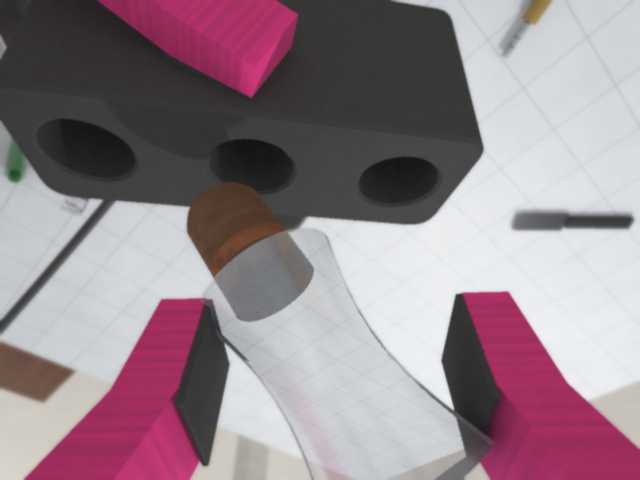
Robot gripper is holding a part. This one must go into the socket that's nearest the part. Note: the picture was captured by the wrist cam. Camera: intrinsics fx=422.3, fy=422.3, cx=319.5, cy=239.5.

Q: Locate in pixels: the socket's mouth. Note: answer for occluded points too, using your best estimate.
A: (251, 169)
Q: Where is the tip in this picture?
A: (219, 208)
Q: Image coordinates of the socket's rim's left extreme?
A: (208, 164)
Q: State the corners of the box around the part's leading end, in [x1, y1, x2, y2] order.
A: [187, 182, 249, 232]
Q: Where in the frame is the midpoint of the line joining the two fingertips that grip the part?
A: (333, 330)
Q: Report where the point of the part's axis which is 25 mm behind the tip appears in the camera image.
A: (272, 286)
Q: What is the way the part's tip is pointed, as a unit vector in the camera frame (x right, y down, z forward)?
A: [-0.55, -0.69, 0.46]
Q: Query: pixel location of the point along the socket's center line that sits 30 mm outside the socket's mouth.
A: (242, 277)
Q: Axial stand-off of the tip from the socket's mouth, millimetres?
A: 12.8 mm
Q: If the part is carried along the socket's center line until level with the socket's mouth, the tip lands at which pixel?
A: (224, 165)
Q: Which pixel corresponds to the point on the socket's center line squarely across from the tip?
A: (248, 212)
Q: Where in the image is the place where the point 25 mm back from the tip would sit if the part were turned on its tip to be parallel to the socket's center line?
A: (207, 308)
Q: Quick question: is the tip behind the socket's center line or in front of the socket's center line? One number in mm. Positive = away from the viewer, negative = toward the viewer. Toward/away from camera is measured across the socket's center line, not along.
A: -0.3
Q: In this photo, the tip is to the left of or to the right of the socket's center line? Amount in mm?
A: 6.7 mm left
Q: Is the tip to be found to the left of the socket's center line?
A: yes
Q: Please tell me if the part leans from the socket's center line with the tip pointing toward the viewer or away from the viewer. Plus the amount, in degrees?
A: 14° away
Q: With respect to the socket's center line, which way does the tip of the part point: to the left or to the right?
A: left
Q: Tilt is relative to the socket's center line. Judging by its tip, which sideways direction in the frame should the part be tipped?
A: Right
